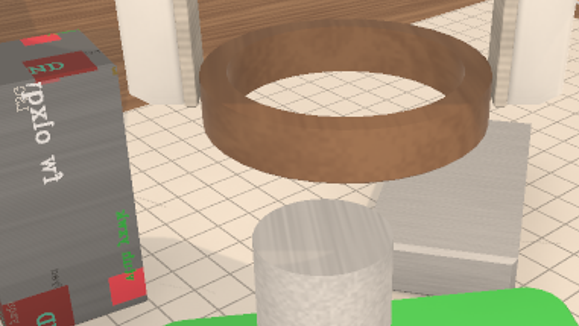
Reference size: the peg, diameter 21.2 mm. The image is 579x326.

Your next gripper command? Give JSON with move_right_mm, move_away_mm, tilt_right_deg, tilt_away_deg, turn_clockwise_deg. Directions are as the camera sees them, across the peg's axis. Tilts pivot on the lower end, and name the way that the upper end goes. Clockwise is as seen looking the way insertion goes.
{"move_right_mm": -3.4, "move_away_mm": 0.2, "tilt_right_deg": 0, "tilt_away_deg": 0, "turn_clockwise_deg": 0}
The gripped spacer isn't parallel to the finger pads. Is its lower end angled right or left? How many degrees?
0 degrees
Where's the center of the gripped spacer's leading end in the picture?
(345, 115)
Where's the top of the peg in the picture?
(323, 234)
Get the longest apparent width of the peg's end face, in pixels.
141
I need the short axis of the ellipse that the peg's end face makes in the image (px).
77
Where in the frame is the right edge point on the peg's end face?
(393, 234)
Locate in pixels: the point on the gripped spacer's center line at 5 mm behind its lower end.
(345, 82)
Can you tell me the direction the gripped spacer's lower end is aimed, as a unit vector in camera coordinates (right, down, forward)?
[0.00, 0.88, 0.47]
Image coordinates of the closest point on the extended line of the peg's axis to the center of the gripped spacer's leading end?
(321, 114)
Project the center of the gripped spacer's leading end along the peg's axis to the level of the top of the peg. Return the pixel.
(345, 235)
